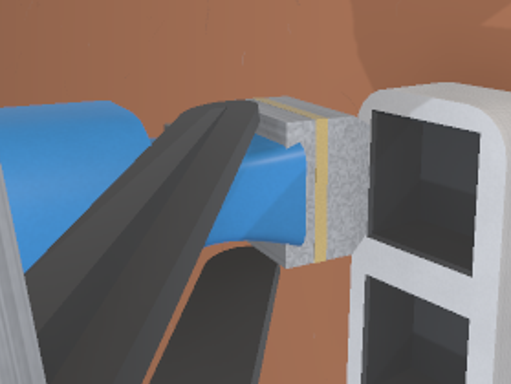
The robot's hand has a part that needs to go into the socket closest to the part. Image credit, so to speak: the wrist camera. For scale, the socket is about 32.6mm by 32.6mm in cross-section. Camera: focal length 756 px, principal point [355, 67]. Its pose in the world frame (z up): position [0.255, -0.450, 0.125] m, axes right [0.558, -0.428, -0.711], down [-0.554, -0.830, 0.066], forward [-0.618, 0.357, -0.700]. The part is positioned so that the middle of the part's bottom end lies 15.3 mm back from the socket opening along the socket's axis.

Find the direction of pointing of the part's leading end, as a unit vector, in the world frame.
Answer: [0.16, -0.12, -0.98]
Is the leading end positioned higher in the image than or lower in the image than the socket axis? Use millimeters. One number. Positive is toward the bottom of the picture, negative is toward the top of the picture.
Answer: -9.7
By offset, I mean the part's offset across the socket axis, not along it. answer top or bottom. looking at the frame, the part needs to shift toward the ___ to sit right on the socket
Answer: bottom
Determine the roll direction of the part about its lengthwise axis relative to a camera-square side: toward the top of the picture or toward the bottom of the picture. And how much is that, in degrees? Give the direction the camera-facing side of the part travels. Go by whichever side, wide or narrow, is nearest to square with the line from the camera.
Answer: 17° down
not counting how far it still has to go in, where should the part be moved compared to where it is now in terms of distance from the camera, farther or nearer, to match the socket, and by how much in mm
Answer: nearer, 9.9 mm
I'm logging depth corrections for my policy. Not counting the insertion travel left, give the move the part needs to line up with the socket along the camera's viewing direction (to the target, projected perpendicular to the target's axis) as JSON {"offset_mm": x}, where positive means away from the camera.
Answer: {"offset_mm": -9.9}
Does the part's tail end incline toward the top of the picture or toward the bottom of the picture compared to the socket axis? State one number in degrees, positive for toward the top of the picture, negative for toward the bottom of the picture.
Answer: +4
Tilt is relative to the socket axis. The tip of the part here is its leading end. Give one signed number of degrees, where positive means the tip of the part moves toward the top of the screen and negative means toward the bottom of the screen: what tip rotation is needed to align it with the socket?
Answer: 4
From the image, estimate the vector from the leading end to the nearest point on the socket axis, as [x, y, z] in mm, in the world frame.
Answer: [6.4, -12.3, 0.0]
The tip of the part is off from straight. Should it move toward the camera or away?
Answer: away
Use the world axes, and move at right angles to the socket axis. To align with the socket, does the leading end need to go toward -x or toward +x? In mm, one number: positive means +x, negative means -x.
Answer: +6.4
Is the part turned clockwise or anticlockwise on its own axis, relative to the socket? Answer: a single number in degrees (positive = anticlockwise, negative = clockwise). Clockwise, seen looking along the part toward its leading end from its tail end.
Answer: +1
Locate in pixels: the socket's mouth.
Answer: [419, 188]
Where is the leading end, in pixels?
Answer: [339, 167]
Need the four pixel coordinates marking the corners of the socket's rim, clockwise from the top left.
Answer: [374, 113], [476, 136], [468, 272], [369, 234]
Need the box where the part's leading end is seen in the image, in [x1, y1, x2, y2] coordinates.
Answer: [312, 107, 369, 232]
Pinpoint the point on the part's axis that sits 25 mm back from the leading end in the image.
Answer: [245, 180]
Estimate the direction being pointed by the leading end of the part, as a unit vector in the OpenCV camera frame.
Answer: [0.84, -0.05, 0.54]
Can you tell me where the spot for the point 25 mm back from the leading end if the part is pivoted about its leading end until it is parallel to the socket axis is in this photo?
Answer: [257, 185]
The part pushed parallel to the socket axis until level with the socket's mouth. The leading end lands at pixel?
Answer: [382, 157]
